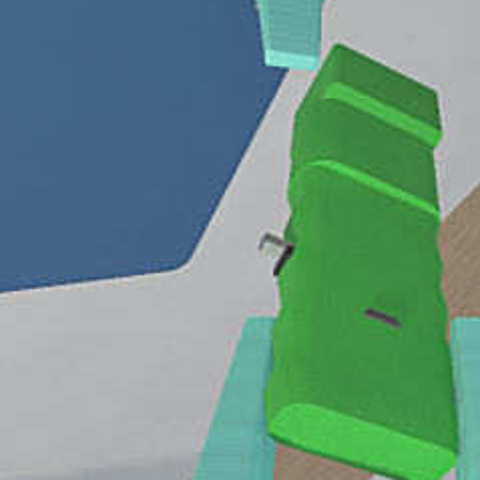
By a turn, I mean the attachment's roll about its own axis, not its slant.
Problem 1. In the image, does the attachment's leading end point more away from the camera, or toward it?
Away
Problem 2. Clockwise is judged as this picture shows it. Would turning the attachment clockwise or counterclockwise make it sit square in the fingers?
Counterclockwise
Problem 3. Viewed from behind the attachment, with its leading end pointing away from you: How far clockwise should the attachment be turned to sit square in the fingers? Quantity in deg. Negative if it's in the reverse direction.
-29
